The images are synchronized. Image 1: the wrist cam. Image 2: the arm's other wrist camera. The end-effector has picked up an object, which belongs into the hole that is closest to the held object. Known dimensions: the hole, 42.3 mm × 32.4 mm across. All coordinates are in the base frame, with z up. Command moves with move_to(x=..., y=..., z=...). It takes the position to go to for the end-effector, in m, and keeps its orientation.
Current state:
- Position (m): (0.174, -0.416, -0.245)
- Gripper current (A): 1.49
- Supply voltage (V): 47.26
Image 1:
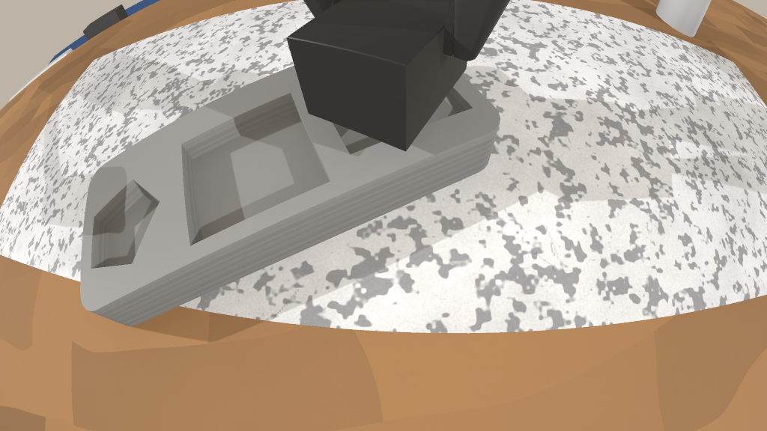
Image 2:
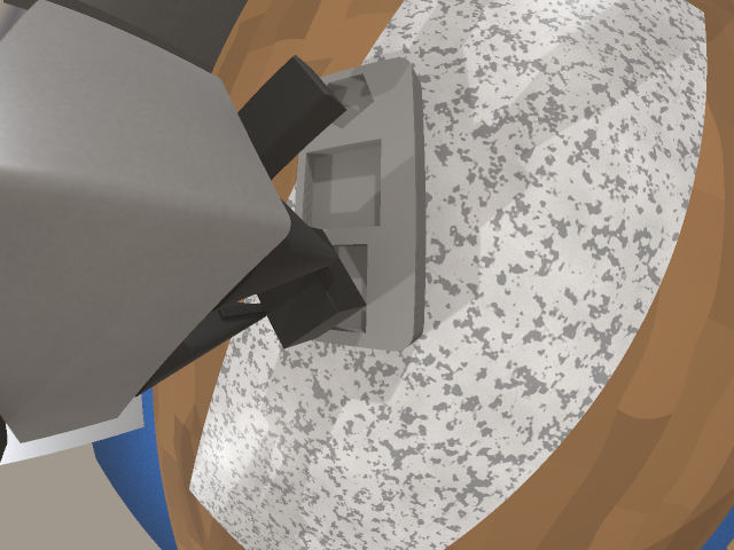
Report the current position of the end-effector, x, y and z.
(0.174, -0.416, -0.245)

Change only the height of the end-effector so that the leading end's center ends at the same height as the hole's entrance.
move_to(x=0.174, y=-0.416, z=-0.253)

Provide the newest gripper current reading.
1.49 A
